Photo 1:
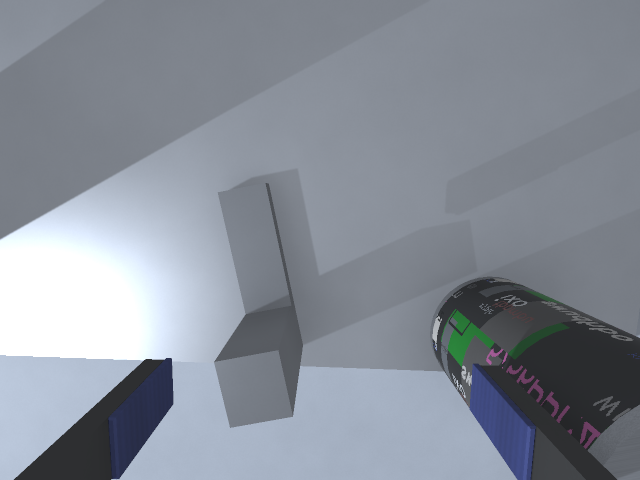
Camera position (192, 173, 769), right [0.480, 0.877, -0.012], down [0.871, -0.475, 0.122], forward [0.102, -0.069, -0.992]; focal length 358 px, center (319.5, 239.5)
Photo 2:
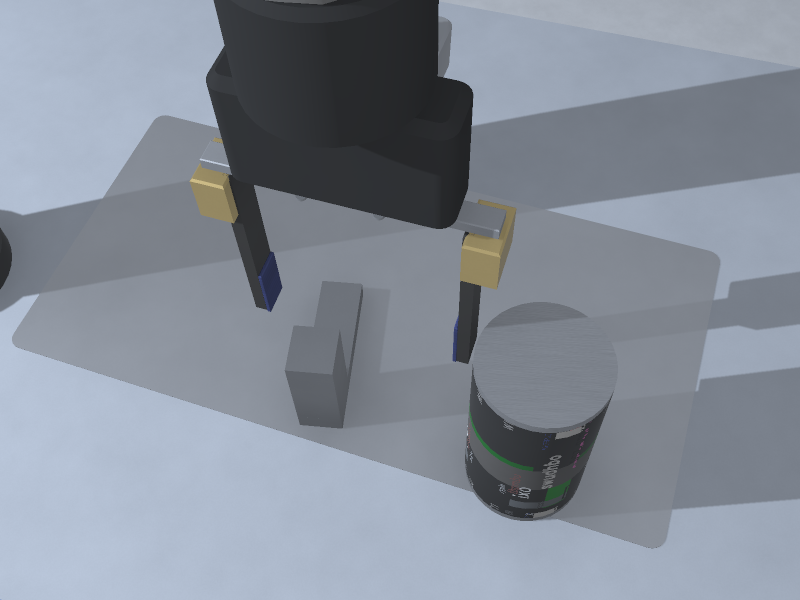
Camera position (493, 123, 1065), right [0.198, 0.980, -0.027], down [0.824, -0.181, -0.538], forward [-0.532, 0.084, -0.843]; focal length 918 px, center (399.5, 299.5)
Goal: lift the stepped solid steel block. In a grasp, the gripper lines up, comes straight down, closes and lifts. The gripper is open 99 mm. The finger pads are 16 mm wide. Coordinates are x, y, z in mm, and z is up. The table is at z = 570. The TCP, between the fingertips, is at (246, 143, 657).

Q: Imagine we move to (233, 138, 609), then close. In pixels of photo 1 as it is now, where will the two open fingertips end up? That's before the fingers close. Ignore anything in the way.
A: (192, 309) and (406, 313)

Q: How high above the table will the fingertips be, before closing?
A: 39 mm

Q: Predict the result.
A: A finger catches its edge, and pushes it aside.
